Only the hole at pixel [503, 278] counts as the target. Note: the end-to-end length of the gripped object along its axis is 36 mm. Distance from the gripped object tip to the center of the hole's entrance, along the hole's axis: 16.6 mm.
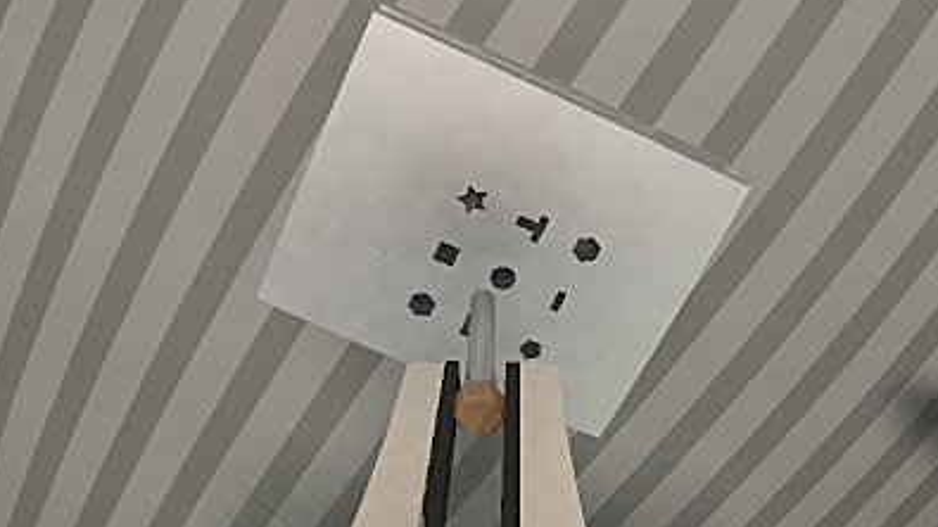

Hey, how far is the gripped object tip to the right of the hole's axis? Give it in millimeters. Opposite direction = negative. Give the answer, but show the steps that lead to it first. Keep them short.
Tip at [483, 300], hole at [503, 278]
Gap along the axis ≈ 16.6 mm
Pushed straight in, it lands at [485, 262]
Its miss has a component of 17.9 px to the left
Scale that way ≈ 5.04 px/mm
Offset = 17.9 / 5.04 = 3.6 mm
Final answer: -3.6
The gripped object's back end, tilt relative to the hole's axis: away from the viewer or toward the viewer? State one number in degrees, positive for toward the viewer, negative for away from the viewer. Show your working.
If it were straight, the gripped object would be seen about 27° from end-on
It's seen about 28° from end-on
Its back end leans 28 - 27 = 1° away from the viewer, so its tip points toward the viewer
Final answer: -1
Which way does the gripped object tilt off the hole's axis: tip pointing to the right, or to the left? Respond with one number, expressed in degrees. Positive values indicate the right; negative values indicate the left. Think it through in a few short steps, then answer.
Tip at [483, 300]
30 mm back along its center line: [479, 394]
If it were straight, that would be at [477, 391]
The difference has a component of 2.6 px to the right
At about 6.77 px/mm, that's 2.6 / 6.77 = 0.4 mm
Its back end leans asin(0.4 / 30) = 1° that way, so its tip points to the left
Final answer: -1
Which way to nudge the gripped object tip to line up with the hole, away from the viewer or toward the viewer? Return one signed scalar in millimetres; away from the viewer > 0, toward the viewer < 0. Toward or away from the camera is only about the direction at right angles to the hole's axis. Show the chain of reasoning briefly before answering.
Tip at [483, 300], hole at [503, 278]
Gap along the axis ≈ 16.6 mm
Pushed straight in, it lands at [485, 262]
Its miss has a component of 15.3 px toward the viewer
Scale that way ≈ 4.54 px/mm
Offset = 15.3 / 4.54 = 3.4 mm
Final answer: 3.4
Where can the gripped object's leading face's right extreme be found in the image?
[495, 300]
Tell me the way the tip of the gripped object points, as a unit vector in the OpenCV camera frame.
[-0.02, -0.28, 0.96]
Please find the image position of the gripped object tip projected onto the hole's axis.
[502, 317]
